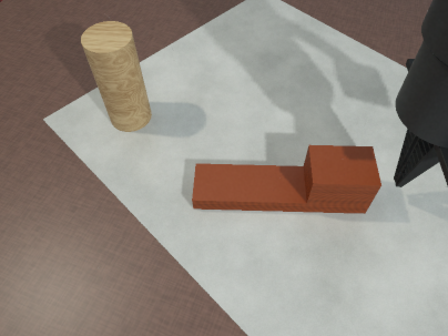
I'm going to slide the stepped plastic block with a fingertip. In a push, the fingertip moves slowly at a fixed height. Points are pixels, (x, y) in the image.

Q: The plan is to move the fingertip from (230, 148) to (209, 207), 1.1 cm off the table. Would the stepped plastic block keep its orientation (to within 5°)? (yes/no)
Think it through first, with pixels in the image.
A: In the image, it goes mostly down.
The center of mass is at (303, 182). Projected to the push's height, it's at (302, 186).
The push's line passes left of the center of mass.
Pushing down, left of the center of mass, turns it counterclockwise.
Answer: no
